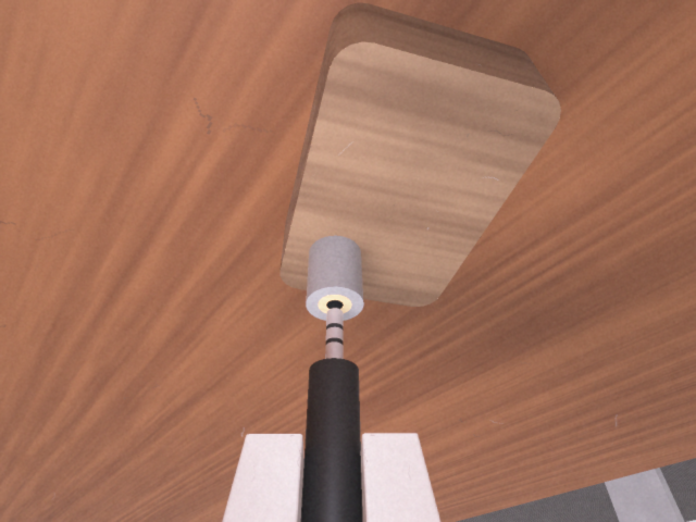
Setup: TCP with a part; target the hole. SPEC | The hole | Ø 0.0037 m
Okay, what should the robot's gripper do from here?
It's lined up and straight, so slide it straight in.
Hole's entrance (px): [334, 304]
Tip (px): [334, 311]
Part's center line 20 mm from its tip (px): [333, 400]
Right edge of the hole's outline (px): [343, 304]
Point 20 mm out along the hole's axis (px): [334, 391]
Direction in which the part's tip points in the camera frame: [-0.01, -0.74, 0.67]
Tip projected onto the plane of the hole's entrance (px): [334, 304]
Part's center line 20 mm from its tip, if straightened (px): [334, 399]
